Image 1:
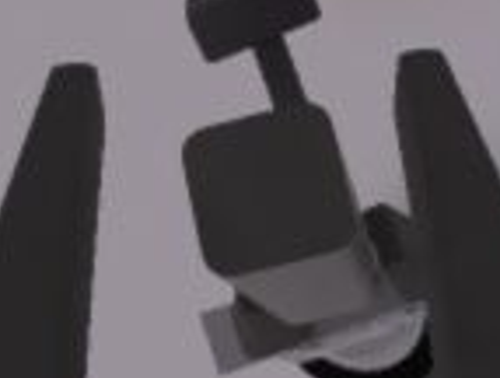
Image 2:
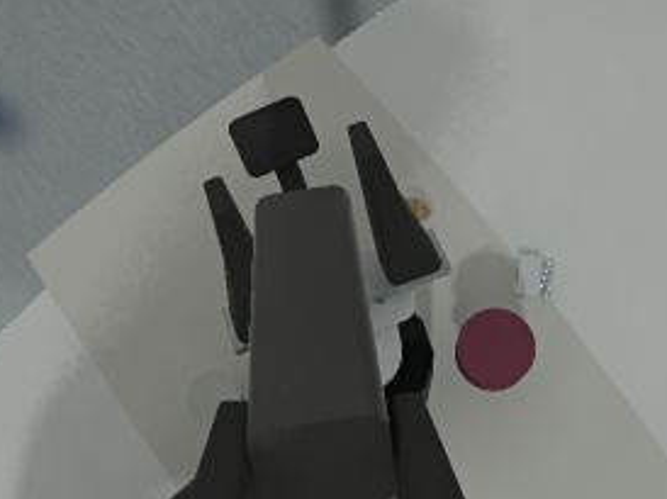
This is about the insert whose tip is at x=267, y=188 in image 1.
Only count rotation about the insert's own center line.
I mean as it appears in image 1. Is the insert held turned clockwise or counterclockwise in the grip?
Clockwise
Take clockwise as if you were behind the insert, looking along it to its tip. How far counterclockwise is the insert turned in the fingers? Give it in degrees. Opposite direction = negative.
6
